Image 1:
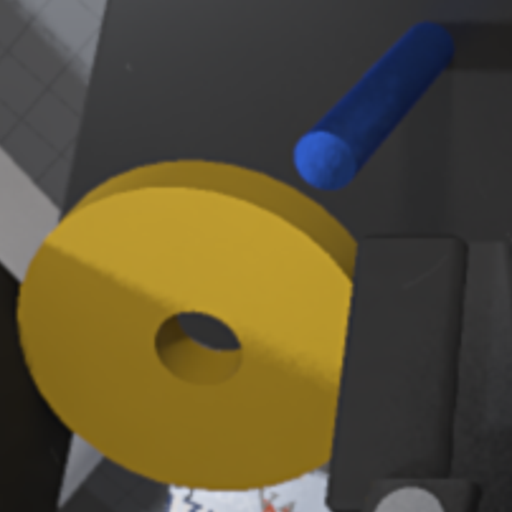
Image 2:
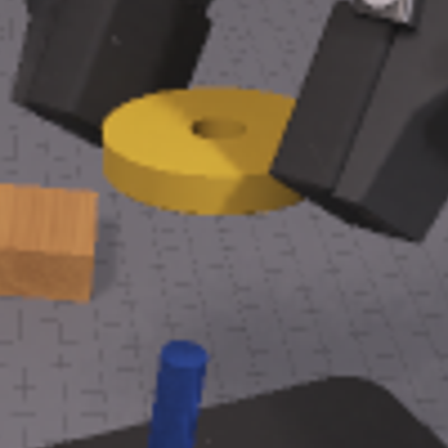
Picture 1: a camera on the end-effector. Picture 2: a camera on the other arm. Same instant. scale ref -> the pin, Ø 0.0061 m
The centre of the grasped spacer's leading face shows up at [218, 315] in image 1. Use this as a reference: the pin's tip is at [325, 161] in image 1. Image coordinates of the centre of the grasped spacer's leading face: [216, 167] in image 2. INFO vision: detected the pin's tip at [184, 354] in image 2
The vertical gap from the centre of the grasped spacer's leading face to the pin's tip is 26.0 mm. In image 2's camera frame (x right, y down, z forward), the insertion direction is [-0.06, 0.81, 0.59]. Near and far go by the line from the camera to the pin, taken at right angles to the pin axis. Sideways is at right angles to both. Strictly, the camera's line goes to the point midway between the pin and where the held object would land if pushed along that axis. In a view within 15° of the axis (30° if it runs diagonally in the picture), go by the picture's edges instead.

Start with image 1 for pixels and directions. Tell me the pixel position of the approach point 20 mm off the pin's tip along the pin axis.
[237, 257]
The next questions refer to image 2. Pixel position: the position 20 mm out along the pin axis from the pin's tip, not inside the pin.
[204, 219]
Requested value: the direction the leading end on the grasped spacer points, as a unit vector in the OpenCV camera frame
[0.03, 0.86, 0.52]
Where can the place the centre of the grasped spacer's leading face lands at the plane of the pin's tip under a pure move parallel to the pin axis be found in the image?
[189, 345]
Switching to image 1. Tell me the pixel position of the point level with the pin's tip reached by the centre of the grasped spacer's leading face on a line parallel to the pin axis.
[334, 181]
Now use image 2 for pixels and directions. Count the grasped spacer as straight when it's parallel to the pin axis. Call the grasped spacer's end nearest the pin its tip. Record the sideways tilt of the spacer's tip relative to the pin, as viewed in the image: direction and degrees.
Right, 6°
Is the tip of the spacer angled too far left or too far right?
Too far right
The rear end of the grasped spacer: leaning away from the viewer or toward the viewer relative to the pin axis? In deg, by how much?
away, 4 degrees
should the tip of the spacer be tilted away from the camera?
yes
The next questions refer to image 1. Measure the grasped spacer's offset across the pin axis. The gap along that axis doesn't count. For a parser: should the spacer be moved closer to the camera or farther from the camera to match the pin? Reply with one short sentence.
It should be moved closer to the camera.
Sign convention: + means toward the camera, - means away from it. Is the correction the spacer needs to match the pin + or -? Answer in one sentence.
The correction is +.
